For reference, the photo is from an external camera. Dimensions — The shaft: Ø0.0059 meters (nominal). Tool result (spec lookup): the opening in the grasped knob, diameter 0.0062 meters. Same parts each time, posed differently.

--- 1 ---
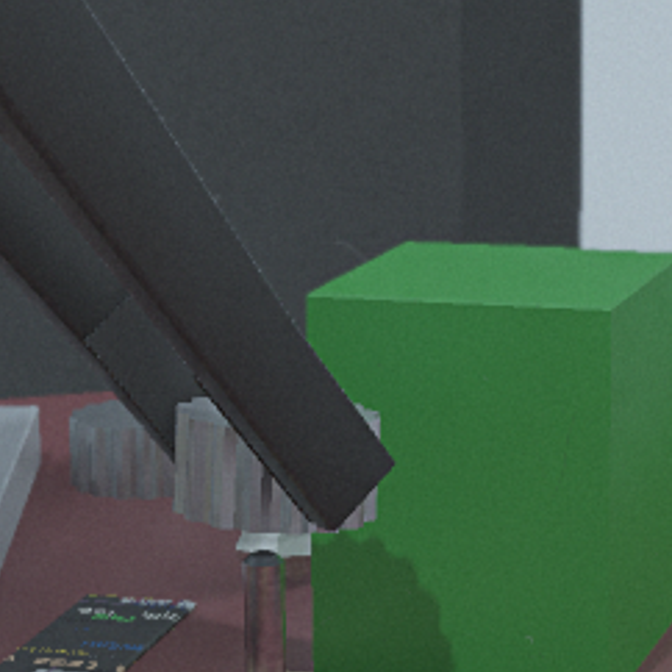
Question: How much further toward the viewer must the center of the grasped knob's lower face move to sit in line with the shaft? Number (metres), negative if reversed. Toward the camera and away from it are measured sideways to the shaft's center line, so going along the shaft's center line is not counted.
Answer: 0.001

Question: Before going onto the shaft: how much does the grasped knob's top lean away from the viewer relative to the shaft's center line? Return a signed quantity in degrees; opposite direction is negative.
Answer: 2

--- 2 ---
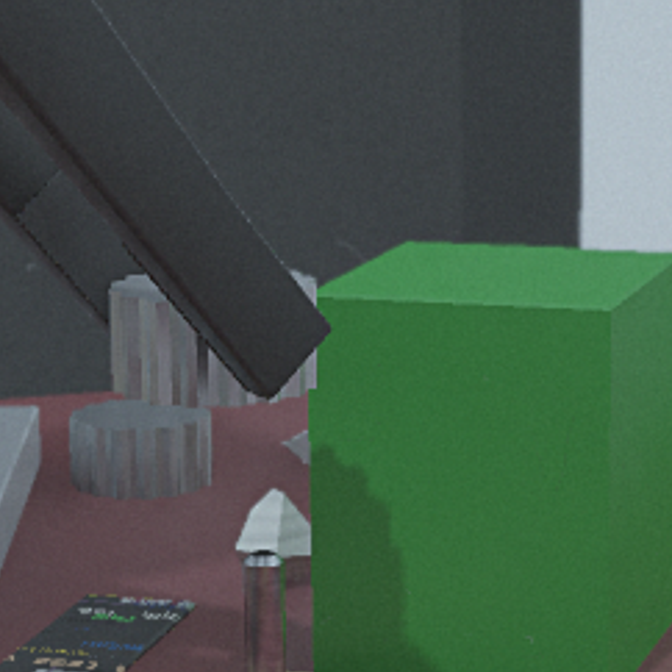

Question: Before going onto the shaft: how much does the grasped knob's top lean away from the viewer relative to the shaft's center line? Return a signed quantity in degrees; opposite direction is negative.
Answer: 0

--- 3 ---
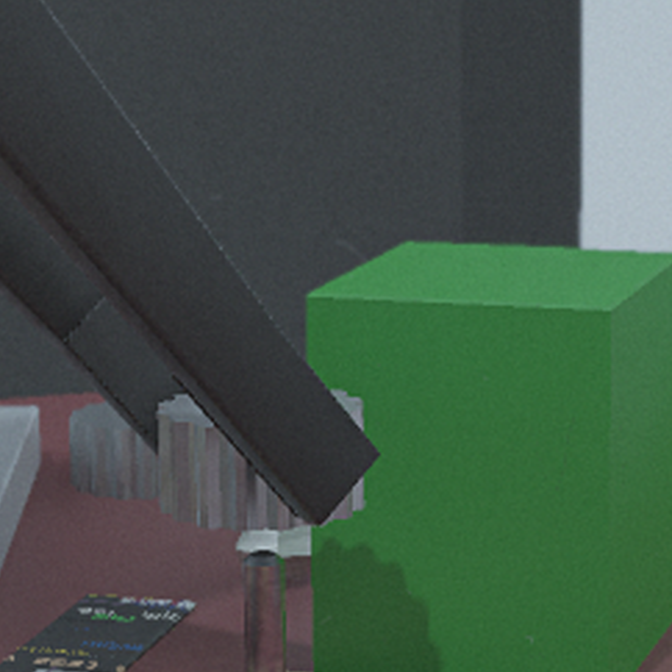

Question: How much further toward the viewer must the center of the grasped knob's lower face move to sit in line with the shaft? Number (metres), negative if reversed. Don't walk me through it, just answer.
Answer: 0.000

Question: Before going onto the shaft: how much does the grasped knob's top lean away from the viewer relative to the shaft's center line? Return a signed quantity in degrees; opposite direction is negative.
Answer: 0

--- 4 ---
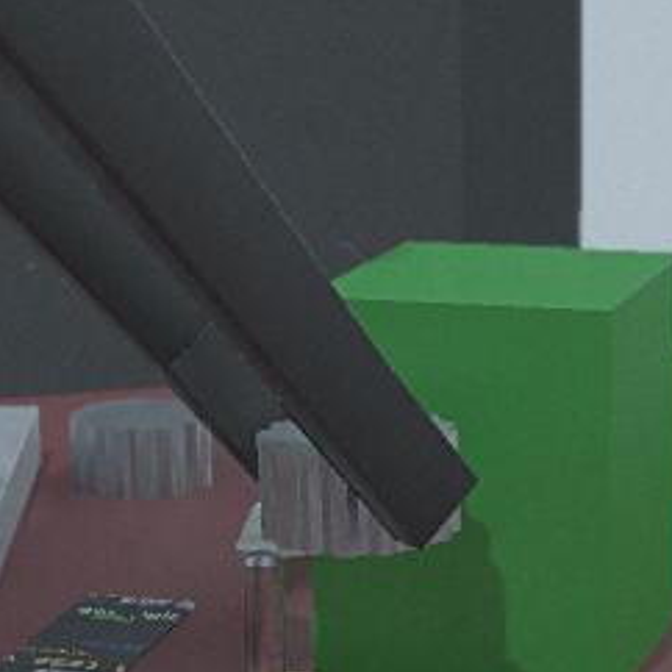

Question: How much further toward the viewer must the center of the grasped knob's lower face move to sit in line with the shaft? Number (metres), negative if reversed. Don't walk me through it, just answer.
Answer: 0.009

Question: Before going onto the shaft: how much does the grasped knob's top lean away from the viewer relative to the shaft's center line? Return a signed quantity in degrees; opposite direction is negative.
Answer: -1
